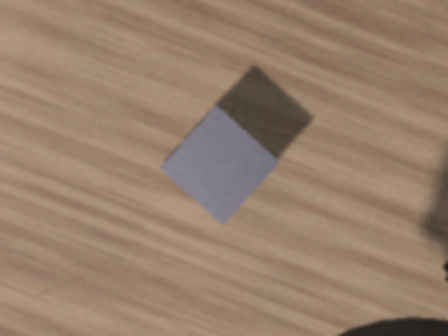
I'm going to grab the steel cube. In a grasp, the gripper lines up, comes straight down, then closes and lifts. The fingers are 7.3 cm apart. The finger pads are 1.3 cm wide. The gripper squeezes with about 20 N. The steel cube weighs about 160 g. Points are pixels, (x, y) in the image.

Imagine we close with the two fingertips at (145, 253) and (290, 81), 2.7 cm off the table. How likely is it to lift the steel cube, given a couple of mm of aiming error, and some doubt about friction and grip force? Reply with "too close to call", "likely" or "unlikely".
too close to call
